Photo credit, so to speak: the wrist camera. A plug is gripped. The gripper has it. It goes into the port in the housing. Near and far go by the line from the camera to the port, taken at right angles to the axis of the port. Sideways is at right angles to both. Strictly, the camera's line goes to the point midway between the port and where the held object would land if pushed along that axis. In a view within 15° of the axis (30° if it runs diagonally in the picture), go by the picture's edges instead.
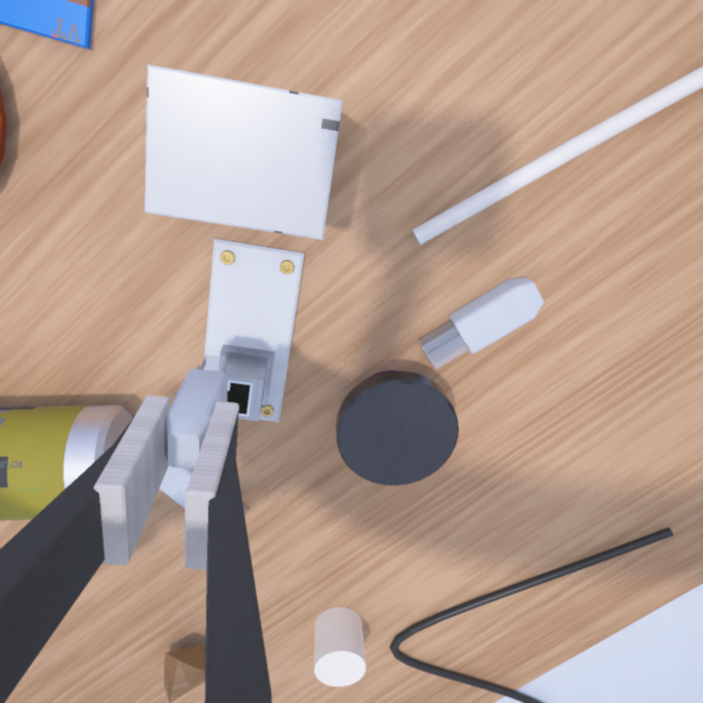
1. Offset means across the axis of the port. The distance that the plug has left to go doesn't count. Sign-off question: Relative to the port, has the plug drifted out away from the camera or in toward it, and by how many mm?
In toward the camera, 11 mm
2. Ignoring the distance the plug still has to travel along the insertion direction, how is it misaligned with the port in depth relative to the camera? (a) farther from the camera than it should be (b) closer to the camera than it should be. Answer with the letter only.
b
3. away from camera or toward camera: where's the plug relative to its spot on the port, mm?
toward camera, 11 mm
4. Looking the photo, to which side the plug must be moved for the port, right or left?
Right
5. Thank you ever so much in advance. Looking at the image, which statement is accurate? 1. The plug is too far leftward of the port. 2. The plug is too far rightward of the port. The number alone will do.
1
